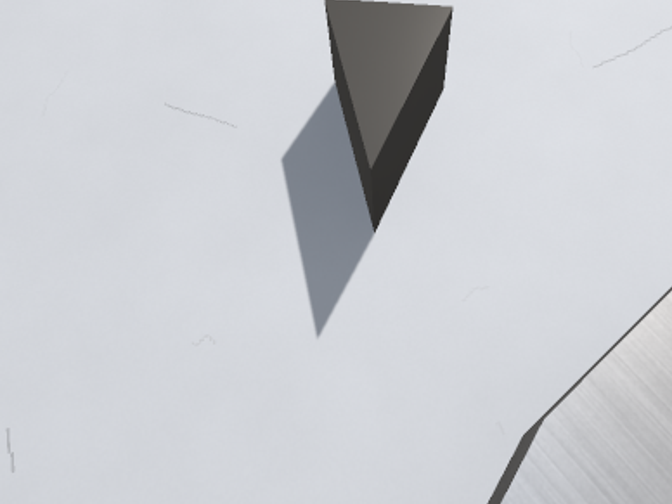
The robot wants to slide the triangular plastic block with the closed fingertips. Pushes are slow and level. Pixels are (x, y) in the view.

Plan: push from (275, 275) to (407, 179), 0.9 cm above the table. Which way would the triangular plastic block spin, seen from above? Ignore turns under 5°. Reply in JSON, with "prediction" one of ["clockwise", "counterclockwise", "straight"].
{"prediction": "counterclockwise"}
